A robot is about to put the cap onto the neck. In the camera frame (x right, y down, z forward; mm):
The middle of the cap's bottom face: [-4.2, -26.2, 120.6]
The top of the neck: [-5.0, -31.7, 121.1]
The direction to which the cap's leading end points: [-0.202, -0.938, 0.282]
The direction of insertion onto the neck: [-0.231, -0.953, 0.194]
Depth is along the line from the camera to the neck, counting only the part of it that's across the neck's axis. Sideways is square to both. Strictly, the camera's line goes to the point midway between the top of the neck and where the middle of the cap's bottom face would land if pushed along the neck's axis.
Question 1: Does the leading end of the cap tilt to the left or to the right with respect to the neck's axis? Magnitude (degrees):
right, 1 degree
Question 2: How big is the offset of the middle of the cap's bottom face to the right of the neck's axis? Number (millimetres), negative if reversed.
-1
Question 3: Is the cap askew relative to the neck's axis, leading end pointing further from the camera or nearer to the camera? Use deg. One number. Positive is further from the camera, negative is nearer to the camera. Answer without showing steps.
+5
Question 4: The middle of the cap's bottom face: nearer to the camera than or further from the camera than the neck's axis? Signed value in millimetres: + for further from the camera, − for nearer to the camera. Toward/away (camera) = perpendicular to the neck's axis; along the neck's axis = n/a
+1
